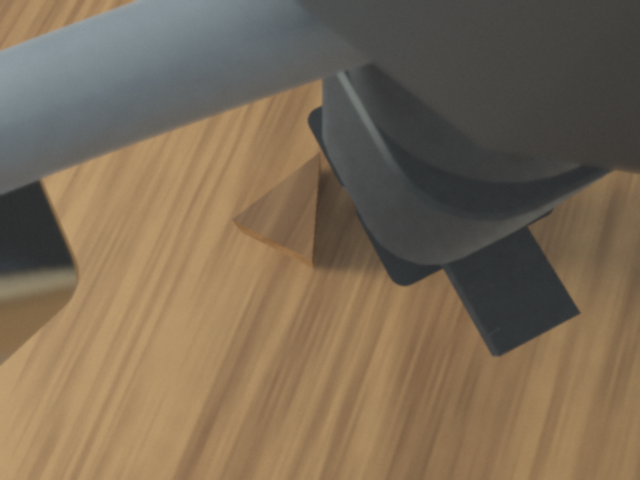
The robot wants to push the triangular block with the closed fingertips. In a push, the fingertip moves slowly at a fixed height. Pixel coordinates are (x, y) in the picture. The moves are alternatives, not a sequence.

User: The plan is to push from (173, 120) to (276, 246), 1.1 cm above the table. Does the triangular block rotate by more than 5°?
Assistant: Yes.

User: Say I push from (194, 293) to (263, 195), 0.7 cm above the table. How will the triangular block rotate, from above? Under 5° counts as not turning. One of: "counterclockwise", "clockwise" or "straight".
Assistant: clockwise

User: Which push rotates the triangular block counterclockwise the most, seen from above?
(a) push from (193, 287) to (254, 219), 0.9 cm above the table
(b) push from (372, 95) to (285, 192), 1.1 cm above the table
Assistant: (b)

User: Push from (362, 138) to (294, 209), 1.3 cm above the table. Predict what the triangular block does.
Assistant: It slides, and turns counterclockwise by about 30° (seen from above).
